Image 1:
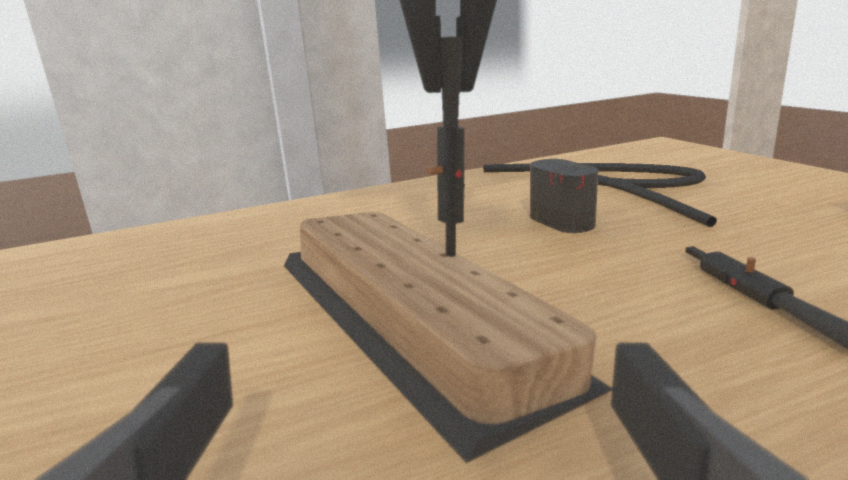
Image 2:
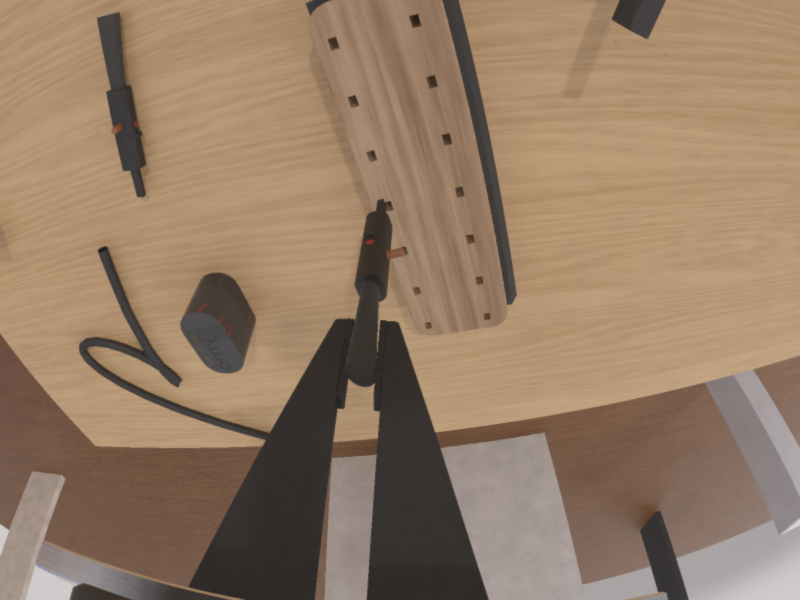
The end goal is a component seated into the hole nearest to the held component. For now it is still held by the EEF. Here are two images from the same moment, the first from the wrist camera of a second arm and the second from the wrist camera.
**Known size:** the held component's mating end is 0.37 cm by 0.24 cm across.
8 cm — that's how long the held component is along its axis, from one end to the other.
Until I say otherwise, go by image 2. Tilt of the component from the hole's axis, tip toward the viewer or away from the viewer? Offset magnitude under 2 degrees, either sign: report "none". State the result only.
none
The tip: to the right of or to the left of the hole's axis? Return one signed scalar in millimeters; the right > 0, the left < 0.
-3
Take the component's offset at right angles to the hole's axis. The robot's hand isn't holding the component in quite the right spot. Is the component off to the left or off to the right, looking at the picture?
It's off to the left.
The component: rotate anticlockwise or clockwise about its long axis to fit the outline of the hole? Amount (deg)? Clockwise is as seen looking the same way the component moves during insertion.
Can't tell exactly from this view: somewhere between 19 degrees clockwise and 9 degrees anticlockwise. A closer look or another angle would help.
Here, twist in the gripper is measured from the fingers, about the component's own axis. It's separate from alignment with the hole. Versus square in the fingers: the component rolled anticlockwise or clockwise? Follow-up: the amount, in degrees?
Can't tell exactly from this view: probably between 0 degrees and 28 degrees anticlockwise. I'd look again from closer, or from another side.
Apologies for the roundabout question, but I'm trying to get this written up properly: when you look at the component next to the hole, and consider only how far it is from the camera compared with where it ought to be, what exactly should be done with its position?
Move it farther from the camera
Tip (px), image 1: (450, 255)
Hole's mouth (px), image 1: (443, 255)
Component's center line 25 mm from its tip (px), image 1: (450, 192)
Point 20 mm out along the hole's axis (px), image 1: (445, 205)
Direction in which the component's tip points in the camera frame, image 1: [0.02, 0.96, 0.29]
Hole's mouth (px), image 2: (388, 206)
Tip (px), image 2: (382, 203)
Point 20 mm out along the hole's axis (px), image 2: (382, 234)
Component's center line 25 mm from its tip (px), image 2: (377, 241)
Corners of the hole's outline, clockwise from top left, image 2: (383, 202), (390, 200), (394, 210), (386, 211)
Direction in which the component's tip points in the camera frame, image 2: [0.03, -0.66, 0.75]
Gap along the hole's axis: 0 mm
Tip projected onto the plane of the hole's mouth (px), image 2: (382, 202)
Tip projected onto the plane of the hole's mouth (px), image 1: (450, 256)
